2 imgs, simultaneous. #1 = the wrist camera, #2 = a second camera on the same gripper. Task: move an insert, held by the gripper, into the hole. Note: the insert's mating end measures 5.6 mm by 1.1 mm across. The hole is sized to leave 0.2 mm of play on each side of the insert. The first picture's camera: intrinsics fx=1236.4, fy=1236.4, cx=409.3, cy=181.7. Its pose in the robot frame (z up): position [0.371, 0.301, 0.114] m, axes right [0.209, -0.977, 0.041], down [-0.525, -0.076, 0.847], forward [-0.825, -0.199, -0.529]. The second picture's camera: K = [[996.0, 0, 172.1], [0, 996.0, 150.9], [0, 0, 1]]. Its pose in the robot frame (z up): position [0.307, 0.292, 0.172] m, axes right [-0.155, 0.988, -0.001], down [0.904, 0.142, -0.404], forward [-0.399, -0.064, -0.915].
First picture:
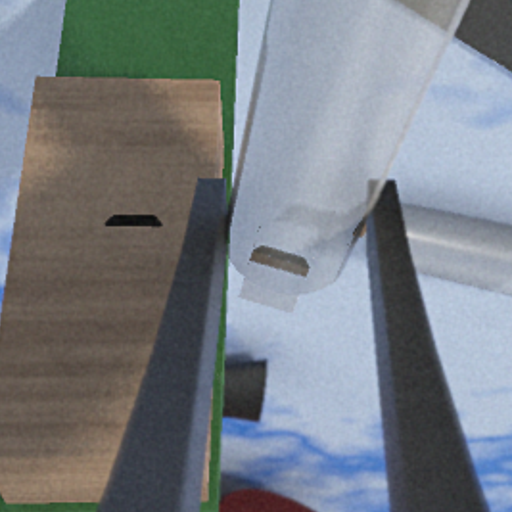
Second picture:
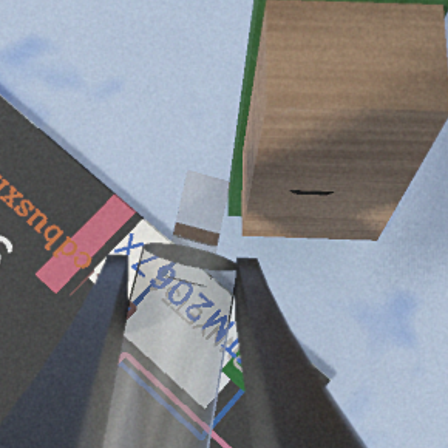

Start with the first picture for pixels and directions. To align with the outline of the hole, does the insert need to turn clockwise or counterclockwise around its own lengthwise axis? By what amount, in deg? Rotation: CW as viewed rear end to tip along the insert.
13° counterclockwise
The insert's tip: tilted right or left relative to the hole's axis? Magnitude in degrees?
11° left
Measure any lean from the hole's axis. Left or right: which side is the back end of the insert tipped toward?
Right
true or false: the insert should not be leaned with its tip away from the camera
false
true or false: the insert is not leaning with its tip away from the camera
true
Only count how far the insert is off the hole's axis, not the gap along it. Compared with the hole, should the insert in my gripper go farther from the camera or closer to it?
It should go farther from the camera.
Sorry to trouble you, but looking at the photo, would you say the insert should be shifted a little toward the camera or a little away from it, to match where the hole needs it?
away
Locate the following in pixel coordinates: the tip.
[266, 301]
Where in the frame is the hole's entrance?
[133, 220]
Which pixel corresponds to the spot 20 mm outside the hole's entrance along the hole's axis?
[112, 110]
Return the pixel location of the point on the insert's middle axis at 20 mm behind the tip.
[306, 181]
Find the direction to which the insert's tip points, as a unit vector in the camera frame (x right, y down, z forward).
[-0.26, 0.60, 0.76]
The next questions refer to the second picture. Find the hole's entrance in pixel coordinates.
[311, 192]
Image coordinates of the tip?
[208, 176]
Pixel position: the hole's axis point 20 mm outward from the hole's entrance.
[314, 340]
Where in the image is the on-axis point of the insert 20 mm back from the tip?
[173, 336]
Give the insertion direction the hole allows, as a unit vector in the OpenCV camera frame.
[0.04, -0.91, 0.40]
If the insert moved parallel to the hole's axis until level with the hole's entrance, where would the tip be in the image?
[208, 157]
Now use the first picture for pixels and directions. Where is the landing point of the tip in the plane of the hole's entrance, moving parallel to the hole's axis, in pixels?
[267, 313]
